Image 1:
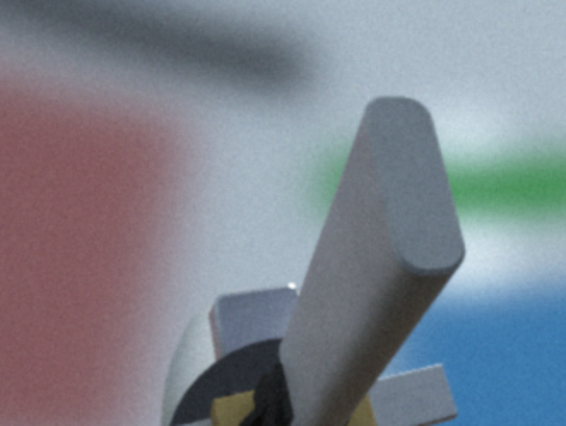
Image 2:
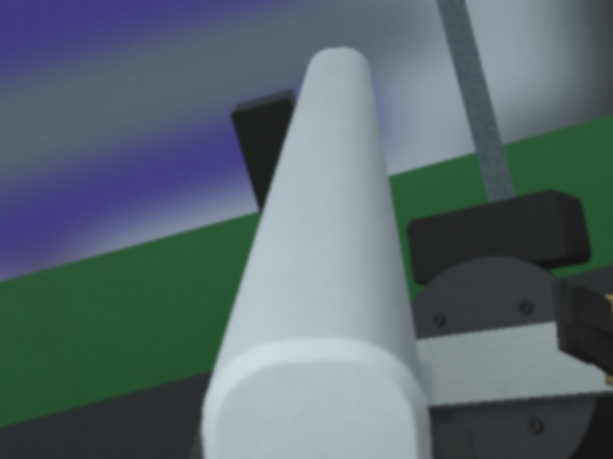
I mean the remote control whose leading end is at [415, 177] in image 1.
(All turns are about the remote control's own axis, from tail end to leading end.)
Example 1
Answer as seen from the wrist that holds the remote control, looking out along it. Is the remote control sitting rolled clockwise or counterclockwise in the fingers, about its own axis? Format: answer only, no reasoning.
counterclockwise
